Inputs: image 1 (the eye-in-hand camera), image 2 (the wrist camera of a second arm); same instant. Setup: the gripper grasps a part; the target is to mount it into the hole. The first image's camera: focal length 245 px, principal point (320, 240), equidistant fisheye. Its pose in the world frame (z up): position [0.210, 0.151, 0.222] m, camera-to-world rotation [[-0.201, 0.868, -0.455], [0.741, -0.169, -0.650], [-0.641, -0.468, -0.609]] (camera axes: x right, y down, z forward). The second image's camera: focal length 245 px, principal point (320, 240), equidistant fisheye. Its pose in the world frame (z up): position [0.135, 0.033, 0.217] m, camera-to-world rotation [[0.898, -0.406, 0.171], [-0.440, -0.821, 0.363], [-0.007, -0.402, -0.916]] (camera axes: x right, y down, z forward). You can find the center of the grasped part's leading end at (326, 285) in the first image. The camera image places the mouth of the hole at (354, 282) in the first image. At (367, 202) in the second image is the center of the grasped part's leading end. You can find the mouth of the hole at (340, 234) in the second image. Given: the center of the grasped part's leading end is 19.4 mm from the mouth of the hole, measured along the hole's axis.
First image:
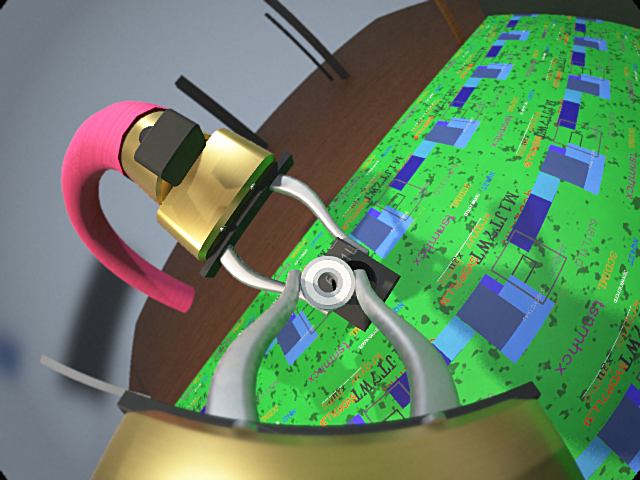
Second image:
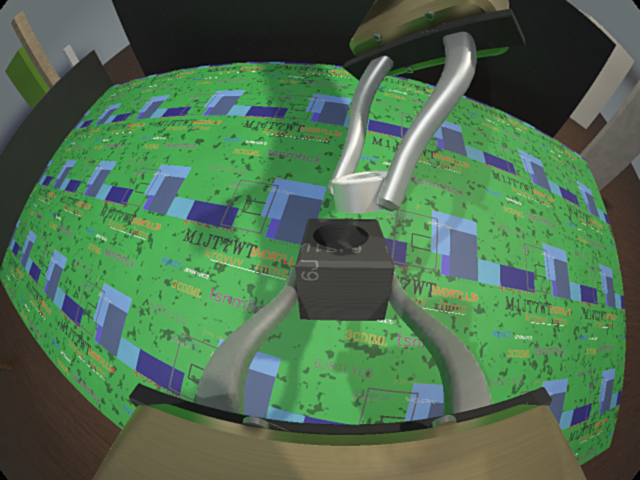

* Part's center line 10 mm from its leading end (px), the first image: (328, 282)
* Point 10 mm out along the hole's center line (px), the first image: (354, 281)
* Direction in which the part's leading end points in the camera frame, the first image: [-0.04, 0.32, 0.95]
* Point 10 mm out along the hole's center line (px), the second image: (341, 214)
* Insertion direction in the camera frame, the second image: [0.02, 0.88, 0.47]
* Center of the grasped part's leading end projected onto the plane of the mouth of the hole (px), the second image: (364, 246)
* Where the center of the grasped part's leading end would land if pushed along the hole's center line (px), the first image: (330, 287)

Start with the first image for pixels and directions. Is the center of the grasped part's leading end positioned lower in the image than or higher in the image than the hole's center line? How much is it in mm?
2 mm lower

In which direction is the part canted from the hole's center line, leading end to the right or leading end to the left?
Left

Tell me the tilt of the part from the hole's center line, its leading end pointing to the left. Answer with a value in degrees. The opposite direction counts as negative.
10.2

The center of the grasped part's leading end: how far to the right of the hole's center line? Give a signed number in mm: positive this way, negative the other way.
-14

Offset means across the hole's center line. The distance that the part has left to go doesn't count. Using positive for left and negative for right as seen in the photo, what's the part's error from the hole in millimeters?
+14 mm

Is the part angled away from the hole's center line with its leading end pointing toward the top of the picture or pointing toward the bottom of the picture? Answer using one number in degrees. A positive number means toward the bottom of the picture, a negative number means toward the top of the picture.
5.3
